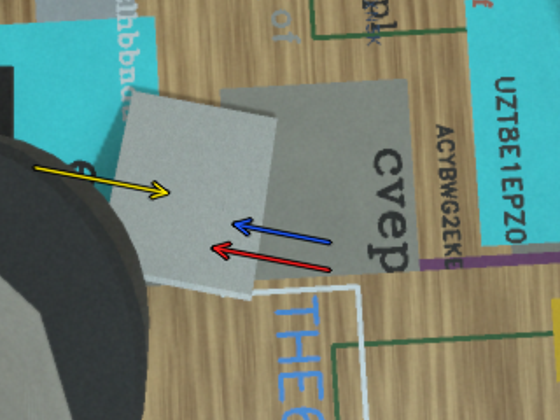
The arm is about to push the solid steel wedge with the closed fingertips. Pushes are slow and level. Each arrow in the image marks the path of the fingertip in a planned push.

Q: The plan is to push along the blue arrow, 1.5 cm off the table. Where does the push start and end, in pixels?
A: From (329, 242) to (235, 224)

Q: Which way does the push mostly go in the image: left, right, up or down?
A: left

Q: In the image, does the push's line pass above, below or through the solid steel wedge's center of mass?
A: Through it

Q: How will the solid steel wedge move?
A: It slides along with almost no turn.
